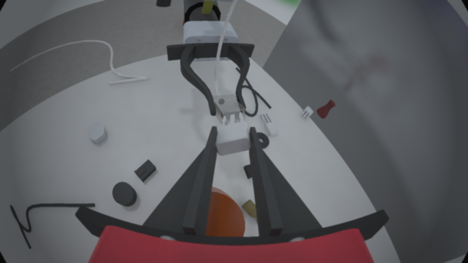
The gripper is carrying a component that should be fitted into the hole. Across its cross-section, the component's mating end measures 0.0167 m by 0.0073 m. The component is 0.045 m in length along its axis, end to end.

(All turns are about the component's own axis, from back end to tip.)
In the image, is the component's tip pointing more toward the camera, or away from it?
Away

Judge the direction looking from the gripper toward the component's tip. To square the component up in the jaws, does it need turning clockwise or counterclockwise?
Clockwise
